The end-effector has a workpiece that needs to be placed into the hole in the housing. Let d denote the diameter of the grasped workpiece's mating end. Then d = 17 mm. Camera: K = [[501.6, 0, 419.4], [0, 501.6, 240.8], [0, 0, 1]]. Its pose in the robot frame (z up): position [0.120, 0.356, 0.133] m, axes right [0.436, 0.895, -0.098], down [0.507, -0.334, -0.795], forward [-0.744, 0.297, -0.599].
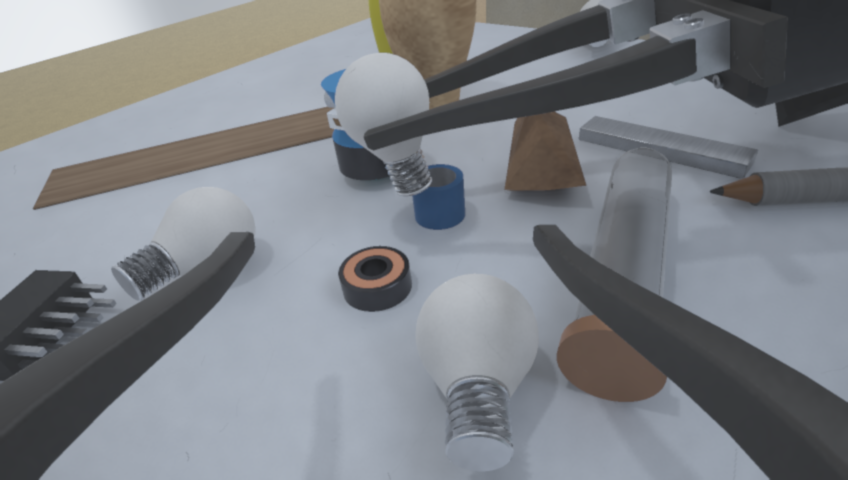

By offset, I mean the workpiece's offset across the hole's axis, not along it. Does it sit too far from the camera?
No.
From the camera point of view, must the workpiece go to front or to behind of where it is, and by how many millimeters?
To behind, 9.6 mm
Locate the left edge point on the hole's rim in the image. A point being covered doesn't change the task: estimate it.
[417, 179]
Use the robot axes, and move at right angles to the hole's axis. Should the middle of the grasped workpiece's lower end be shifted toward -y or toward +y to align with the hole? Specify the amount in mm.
+y, 13.2 mm
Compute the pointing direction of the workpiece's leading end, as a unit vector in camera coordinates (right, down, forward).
[0.32, 0.80, 0.51]
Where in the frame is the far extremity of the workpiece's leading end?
[414, 179]
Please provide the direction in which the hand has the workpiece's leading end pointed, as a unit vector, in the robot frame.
[0.16, 0.17, -0.97]
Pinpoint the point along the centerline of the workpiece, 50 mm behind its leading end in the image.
[371, 74]
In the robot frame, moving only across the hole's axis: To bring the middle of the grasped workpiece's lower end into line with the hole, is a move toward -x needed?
Yes
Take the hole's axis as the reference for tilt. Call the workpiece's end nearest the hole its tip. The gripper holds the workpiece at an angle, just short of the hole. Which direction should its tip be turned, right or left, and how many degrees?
Left, 13 degrees
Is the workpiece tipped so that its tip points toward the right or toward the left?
Its tip points toward the right.
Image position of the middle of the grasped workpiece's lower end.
[414, 186]
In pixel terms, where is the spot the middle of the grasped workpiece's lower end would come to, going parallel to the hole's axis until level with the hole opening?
[414, 190]
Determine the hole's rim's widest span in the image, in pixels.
39 px
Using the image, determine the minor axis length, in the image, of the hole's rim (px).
19 px
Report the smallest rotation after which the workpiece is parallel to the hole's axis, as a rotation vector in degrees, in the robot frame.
[-10, 10, 0]
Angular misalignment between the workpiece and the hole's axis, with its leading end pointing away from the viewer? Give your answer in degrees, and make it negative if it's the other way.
-5
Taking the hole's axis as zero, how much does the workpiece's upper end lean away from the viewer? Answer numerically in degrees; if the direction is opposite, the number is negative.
5
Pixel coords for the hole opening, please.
[436, 177]
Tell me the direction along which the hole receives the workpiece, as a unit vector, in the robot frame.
[0.00, 0.00, -1.00]
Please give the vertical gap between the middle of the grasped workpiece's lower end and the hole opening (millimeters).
1.9 mm
